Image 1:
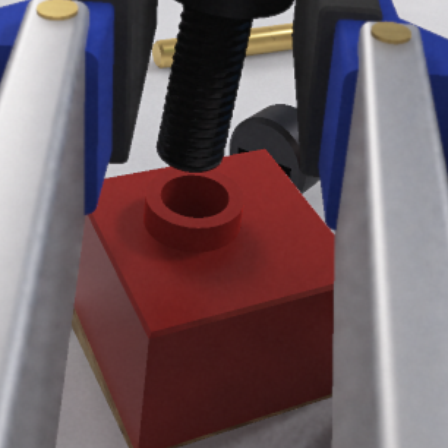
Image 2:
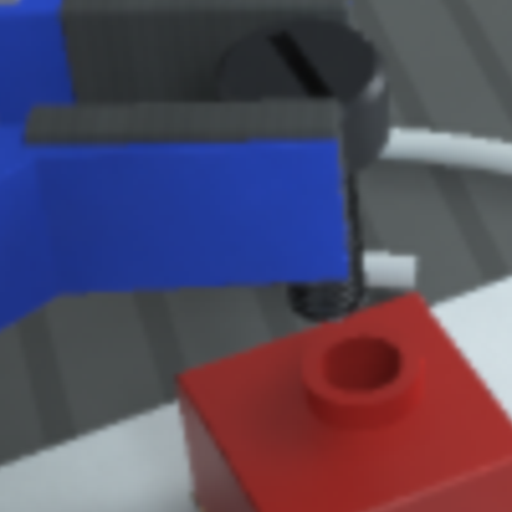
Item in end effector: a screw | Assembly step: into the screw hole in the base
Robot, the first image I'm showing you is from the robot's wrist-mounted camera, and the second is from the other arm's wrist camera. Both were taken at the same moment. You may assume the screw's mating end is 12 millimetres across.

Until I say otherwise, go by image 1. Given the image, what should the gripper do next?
Swing the screw's back end 4 degrees left, pivoting on its tip. Move the screw 1.8 mm right and 4.2 mm away from the camera. Then slide it straight in.
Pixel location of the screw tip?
(189, 153)
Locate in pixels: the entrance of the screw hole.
(195, 195)
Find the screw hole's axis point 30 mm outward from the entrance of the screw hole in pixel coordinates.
(211, 50)
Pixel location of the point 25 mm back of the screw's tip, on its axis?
(215, 25)
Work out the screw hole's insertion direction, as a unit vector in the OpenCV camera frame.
[-0.12, 0.90, 0.41]
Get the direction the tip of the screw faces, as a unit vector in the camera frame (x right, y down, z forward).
[-0.20, 0.89, 0.41]
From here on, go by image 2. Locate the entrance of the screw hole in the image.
(361, 364)
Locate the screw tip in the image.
(327, 296)
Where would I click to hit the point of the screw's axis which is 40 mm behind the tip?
(302, 86)
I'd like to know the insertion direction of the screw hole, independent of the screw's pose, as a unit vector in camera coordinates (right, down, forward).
[-0.01, 0.75, 0.66]
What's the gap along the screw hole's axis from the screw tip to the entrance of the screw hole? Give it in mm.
11.9 mm
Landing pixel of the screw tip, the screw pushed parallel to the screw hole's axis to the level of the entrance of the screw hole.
(333, 356)
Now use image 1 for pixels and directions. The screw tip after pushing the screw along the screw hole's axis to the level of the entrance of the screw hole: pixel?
(183, 209)
